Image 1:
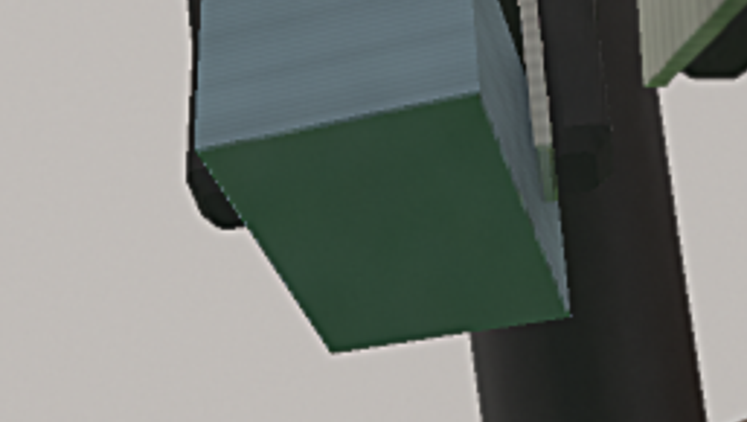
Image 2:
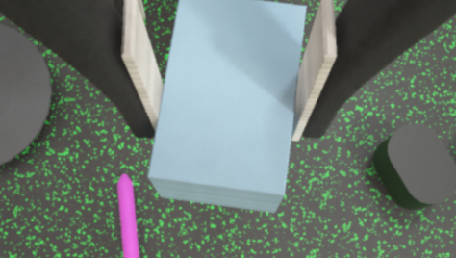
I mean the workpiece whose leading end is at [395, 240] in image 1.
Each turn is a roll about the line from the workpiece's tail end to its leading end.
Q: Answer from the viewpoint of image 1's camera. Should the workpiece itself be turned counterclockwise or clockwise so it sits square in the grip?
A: clockwise
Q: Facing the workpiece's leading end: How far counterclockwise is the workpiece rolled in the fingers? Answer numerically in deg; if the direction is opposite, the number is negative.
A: 8
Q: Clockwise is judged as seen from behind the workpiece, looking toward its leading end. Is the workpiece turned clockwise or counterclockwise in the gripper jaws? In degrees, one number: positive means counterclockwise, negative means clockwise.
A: -8
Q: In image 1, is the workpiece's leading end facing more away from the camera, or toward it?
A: toward
